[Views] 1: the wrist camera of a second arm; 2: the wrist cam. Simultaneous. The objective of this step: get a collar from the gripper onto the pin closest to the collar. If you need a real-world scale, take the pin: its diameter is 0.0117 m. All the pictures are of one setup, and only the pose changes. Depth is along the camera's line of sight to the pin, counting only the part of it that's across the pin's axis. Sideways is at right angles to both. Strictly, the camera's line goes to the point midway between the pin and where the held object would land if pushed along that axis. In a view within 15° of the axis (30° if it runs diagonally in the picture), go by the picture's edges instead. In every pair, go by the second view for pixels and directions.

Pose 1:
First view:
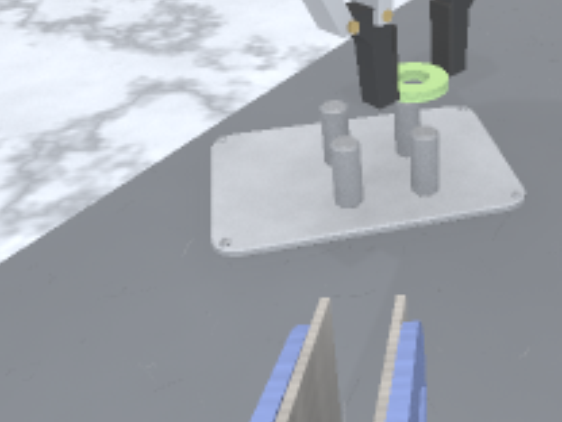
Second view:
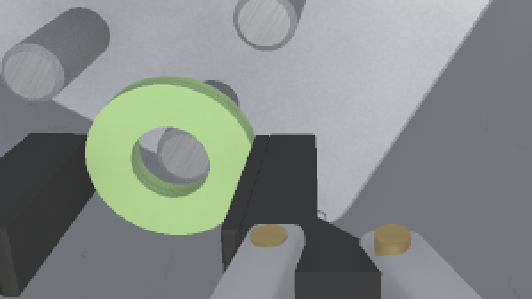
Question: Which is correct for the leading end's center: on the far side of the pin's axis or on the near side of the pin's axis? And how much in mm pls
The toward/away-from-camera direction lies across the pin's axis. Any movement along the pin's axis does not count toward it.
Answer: 9.0 mm to the near side
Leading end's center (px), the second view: (177, 151)
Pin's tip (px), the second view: (185, 156)
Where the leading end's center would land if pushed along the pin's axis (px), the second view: (197, 115)
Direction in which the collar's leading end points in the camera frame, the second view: [-0.02, -0.37, 0.93]

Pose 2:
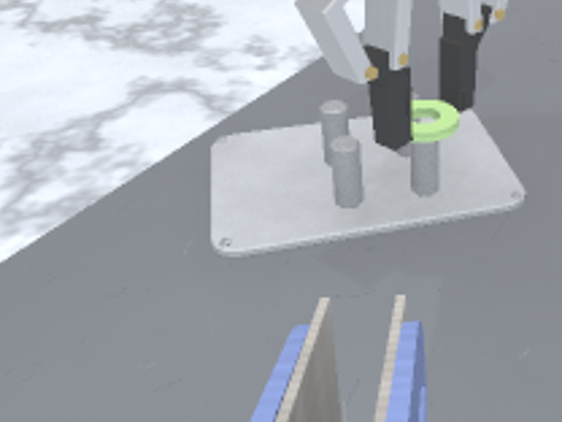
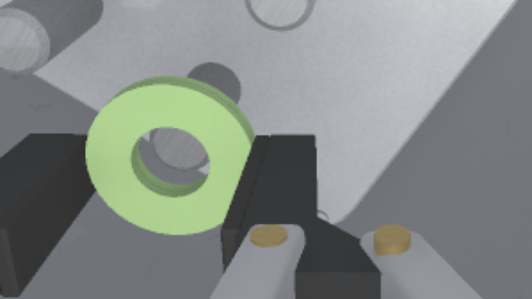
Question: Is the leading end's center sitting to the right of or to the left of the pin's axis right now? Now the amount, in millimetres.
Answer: 0.0 mm
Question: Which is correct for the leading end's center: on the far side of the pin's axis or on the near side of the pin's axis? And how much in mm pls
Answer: 0.0 mm
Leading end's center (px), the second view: (177, 151)
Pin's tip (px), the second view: (181, 144)
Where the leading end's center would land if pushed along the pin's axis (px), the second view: (181, 144)
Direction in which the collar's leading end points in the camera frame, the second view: [-0.02, -0.37, 0.93]
